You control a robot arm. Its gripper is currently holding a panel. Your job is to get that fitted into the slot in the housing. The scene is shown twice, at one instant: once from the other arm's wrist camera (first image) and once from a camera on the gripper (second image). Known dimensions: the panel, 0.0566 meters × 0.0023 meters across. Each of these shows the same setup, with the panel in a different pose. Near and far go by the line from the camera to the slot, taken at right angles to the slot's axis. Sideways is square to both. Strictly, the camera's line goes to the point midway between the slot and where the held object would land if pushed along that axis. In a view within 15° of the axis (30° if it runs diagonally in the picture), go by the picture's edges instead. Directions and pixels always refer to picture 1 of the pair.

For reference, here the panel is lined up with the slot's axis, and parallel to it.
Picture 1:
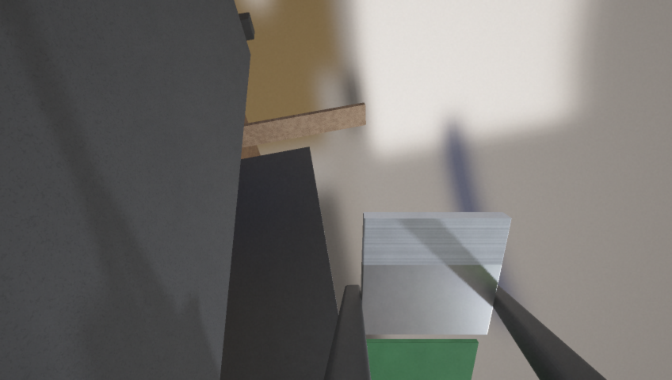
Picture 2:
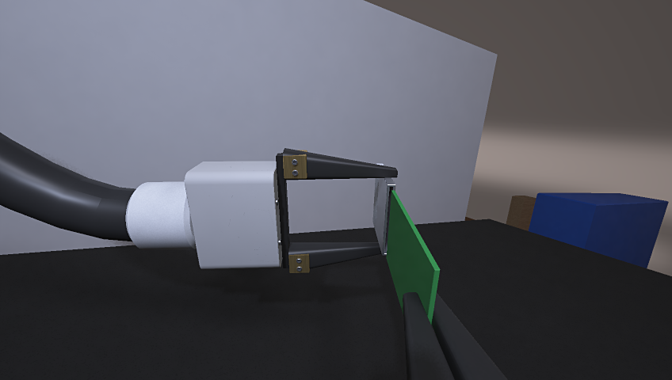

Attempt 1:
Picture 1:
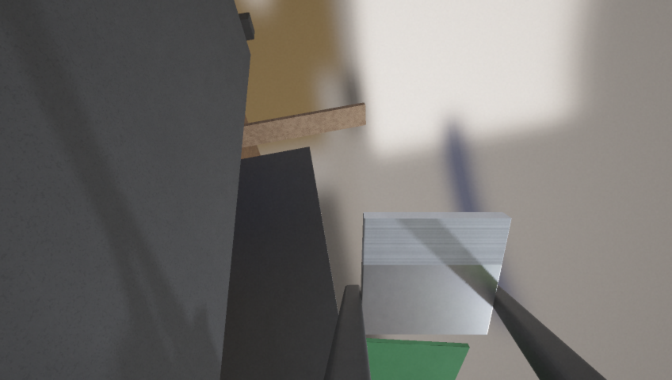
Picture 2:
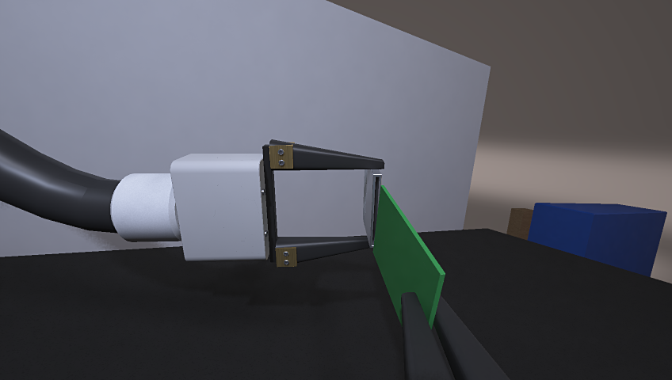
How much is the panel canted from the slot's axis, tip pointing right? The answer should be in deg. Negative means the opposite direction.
8
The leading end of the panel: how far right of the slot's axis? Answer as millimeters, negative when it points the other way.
-2.7
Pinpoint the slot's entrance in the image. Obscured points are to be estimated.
[422, 329]

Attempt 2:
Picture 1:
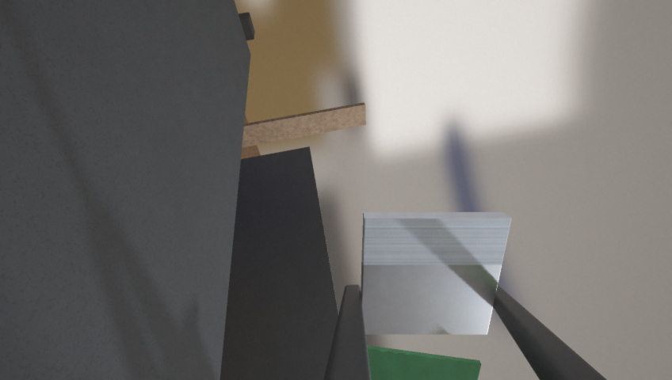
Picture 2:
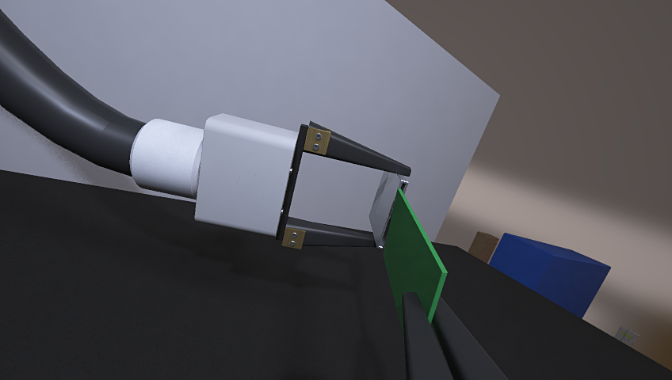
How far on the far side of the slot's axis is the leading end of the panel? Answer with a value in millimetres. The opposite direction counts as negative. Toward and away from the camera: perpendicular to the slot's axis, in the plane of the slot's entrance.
-2.9
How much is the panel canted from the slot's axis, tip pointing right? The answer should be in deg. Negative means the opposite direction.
1
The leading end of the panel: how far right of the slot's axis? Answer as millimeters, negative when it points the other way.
0.6
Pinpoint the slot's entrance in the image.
[422, 329]
